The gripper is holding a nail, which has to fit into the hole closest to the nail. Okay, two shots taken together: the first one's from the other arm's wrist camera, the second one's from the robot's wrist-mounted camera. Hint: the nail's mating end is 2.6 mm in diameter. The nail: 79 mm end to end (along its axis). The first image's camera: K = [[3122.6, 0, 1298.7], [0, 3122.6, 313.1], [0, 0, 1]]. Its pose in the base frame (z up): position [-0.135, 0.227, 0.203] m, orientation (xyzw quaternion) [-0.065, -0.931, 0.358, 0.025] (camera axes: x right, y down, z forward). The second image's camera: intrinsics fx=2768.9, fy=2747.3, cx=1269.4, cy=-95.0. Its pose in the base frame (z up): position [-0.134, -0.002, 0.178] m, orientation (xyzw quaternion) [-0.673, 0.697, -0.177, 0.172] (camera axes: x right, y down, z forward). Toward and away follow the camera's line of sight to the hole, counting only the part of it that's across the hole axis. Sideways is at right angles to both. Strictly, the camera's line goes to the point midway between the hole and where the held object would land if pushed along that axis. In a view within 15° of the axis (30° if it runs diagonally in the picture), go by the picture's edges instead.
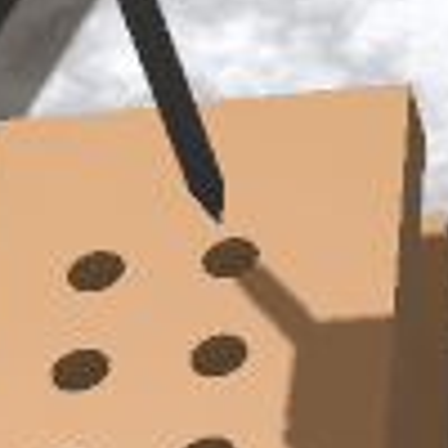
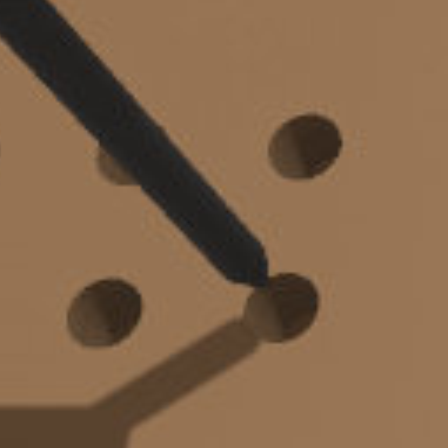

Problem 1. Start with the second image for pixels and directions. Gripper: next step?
It's lined up and straight, so push it straight in.
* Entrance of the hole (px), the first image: [230, 258]
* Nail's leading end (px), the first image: [219, 221]
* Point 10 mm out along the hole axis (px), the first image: [196, 166]
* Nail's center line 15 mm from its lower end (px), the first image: [166, 79]
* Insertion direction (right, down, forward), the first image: [0.00, 0.67, 0.74]
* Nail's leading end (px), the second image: [265, 286]
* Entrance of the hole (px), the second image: [281, 307]
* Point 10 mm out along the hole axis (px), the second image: [223, 243]
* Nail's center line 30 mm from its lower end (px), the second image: [60, 59]
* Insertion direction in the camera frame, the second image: [0.00, 0.48, 0.88]
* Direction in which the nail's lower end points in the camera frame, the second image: [0.00, 0.48, 0.88]
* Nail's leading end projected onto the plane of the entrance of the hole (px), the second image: [286, 309]
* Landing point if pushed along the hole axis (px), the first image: [232, 255]
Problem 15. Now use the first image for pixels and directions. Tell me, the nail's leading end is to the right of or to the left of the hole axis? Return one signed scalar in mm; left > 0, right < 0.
0
